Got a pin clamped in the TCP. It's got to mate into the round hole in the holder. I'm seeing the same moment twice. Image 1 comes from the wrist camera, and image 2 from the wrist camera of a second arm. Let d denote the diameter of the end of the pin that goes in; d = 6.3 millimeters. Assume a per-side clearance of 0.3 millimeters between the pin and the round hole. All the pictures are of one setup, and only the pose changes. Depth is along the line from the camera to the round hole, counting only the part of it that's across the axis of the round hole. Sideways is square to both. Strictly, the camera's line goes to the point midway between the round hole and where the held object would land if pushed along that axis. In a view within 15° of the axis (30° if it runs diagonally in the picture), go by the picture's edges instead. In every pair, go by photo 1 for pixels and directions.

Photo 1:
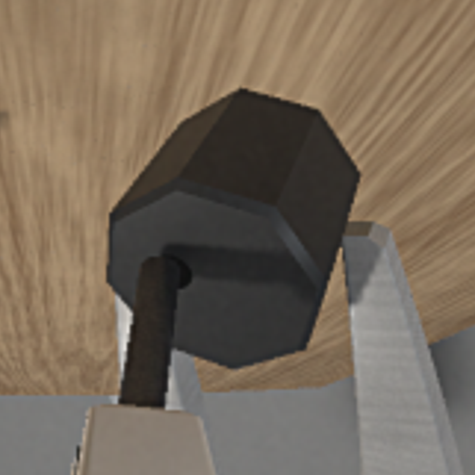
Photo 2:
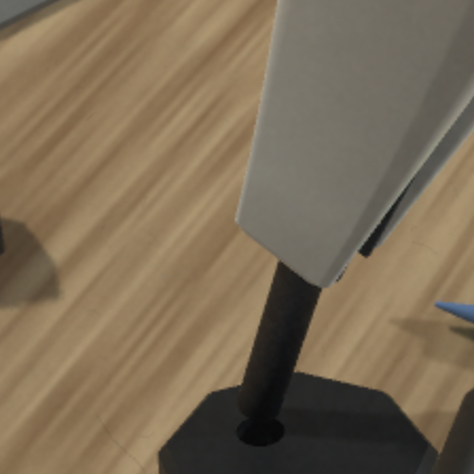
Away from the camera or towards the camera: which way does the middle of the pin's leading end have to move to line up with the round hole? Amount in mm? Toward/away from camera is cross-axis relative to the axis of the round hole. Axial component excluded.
Away, 1.6 mm
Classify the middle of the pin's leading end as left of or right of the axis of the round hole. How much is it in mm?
Left, 1.8 mm
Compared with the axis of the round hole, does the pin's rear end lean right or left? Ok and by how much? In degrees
Right, 17.0°
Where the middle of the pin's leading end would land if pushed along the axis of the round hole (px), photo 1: (166, 260)

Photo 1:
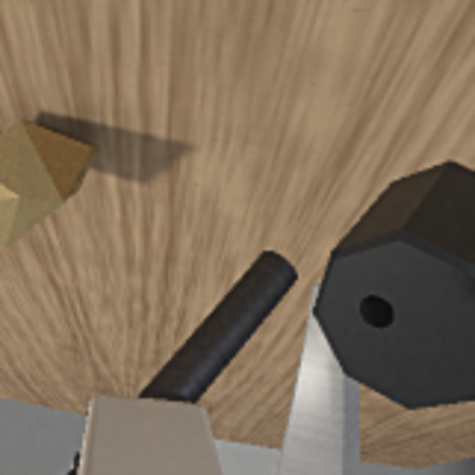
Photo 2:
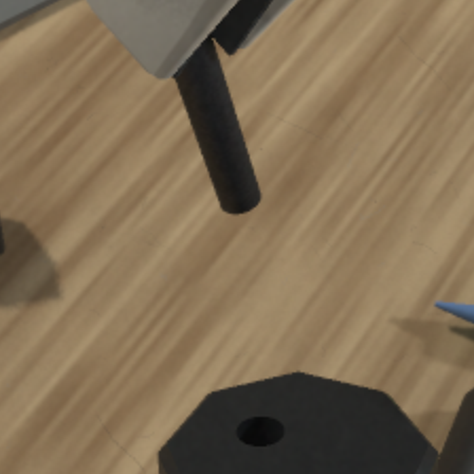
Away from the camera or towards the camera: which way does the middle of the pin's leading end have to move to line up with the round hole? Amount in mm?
Away, 15.4 mm
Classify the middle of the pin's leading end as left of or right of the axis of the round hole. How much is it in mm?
Left, 16.3 mm
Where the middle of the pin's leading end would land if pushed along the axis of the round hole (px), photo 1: (348, 195)

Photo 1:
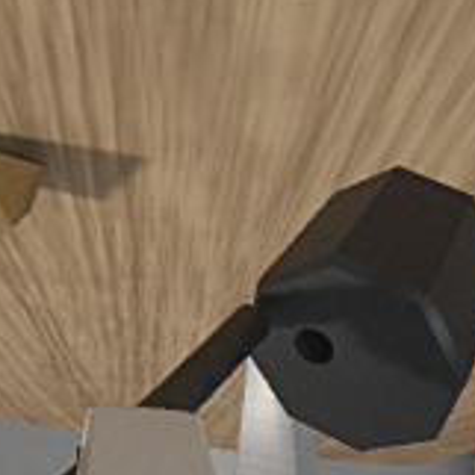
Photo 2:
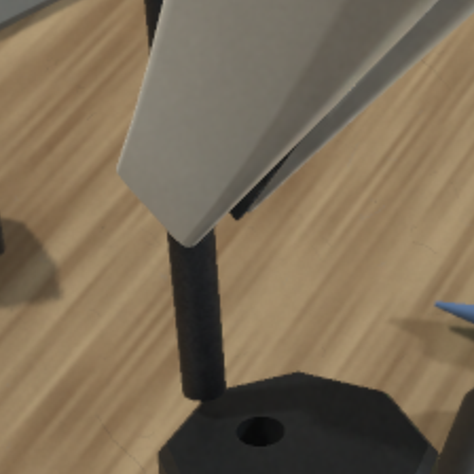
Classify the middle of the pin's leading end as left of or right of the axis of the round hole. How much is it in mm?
Left, 9.9 mm
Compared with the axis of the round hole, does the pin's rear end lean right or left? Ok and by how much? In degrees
Left, 2.9°
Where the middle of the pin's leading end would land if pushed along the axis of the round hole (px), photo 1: (261, 311)

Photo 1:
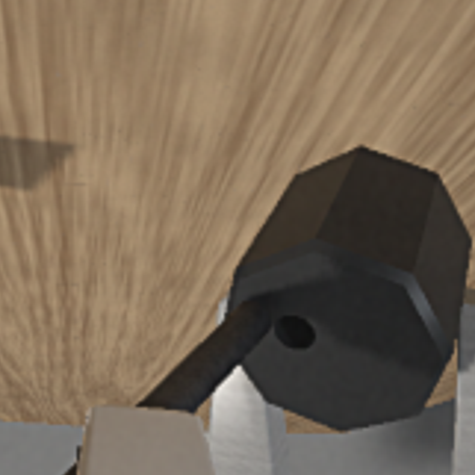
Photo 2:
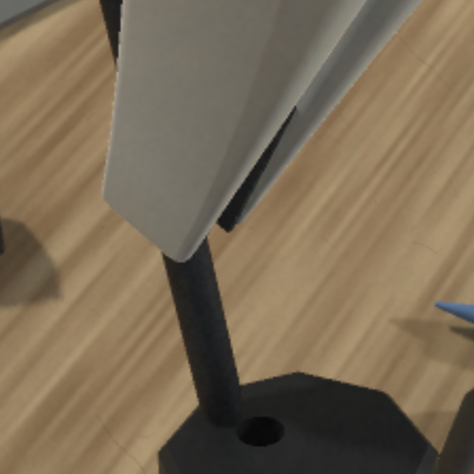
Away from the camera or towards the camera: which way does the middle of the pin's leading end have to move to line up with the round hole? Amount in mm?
Away, 0.3 mm
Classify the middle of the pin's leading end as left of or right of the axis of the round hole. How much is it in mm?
Left, 6.6 mm
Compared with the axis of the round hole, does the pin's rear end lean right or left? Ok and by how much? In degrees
Left, 10.1°
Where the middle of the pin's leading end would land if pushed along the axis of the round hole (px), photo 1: (257, 311)

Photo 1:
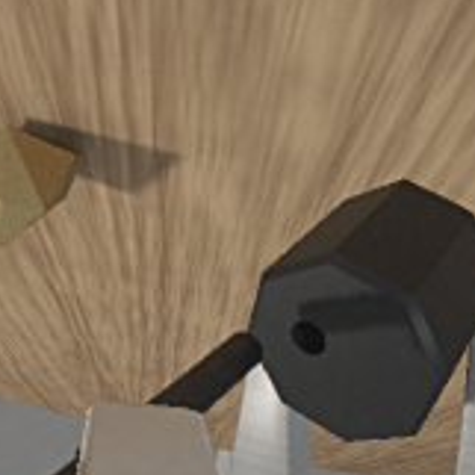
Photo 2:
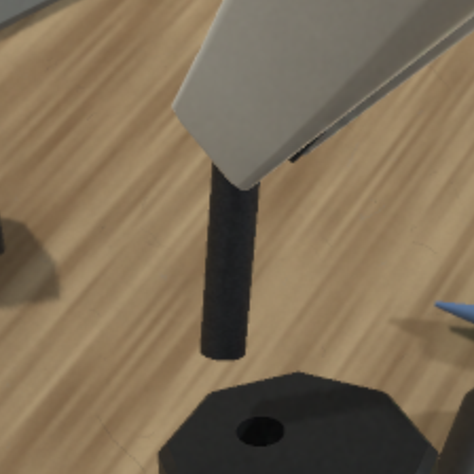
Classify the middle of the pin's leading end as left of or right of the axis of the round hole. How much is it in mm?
Left, 6.1 mm
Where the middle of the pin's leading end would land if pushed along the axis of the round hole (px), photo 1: (280, 315)

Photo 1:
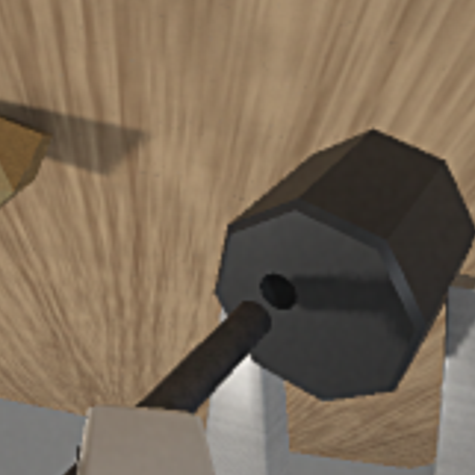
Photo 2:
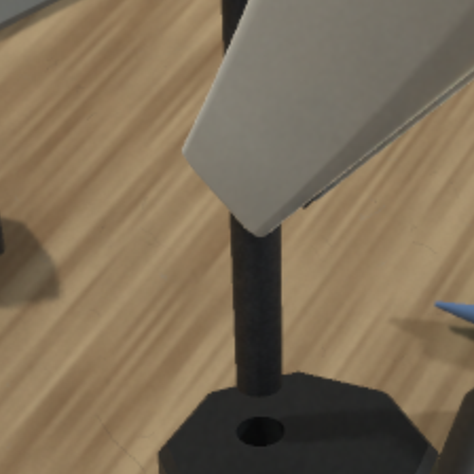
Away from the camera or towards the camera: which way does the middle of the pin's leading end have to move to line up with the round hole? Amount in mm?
0.0 mm
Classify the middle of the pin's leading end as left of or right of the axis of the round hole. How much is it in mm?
0.0 mm
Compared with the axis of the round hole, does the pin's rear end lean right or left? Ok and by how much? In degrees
0.0°
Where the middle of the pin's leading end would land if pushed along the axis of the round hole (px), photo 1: (278, 292)
